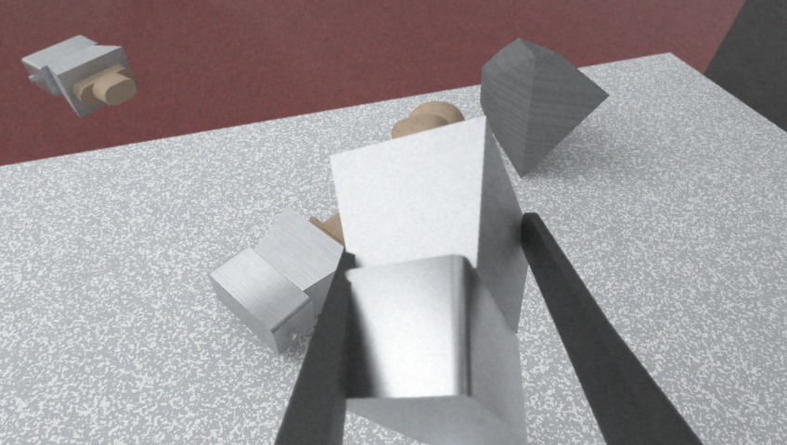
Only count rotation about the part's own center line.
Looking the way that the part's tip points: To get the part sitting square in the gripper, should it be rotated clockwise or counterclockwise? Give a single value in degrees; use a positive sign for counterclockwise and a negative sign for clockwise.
-24

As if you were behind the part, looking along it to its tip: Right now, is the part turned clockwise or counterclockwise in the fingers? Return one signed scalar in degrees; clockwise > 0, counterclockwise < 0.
-24

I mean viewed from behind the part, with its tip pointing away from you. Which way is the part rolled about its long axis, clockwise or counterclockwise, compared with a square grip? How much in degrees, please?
24° counterclockwise
